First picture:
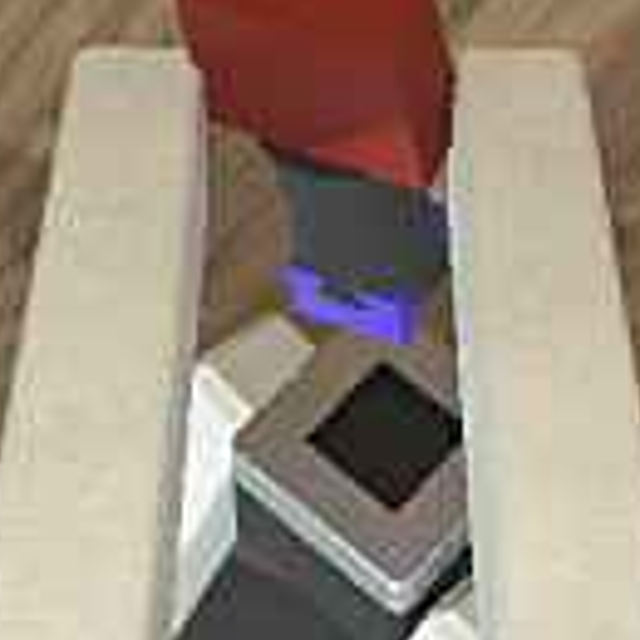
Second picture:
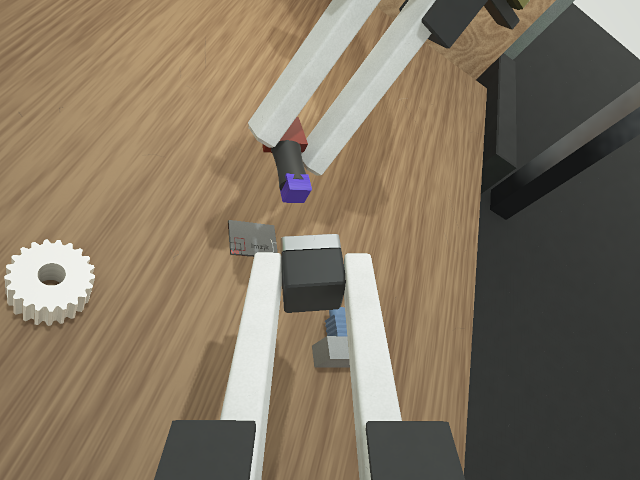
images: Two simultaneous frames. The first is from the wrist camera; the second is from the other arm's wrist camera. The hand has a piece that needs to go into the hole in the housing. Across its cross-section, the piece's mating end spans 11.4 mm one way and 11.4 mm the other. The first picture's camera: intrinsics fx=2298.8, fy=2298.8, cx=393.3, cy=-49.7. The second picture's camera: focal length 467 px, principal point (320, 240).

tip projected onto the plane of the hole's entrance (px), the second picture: (303, 250)

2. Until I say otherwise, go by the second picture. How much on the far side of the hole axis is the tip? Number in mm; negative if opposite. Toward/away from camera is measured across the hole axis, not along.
-0.2
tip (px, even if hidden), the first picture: (378, 282)
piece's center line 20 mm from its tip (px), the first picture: (349, 174)
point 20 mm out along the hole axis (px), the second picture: (304, 214)

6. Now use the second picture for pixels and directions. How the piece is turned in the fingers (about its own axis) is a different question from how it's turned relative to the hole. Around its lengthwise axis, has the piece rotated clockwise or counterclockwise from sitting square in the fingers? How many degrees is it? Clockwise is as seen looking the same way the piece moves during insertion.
25° clockwise
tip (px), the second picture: (297, 196)
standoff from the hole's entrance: 30.8 mm
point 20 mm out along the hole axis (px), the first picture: (393, 348)
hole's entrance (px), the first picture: (388, 434)

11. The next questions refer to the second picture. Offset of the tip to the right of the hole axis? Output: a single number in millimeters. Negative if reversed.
-2.3

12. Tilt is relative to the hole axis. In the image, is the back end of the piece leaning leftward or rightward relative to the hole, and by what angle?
Leftward, 6°

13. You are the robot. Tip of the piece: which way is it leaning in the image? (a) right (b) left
a

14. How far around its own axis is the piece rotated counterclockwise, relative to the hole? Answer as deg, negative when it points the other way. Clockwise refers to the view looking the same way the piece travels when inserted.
+16

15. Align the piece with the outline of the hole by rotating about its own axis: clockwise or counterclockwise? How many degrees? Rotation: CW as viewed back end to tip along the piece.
16° clockwise
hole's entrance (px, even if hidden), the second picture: (308, 250)
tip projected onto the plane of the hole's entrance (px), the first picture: (372, 420)
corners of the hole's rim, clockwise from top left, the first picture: (382, 360), (469, 429), (394, 511), (306, 439)

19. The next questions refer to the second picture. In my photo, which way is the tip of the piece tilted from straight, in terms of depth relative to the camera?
Away from the camera

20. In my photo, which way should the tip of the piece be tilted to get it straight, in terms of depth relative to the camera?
Toward the camera
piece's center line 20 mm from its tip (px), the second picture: (289, 163)

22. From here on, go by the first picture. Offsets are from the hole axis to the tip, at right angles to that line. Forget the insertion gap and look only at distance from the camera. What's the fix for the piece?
Move it toward the camera.

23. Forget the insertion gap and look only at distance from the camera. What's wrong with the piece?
Too far from the camera.
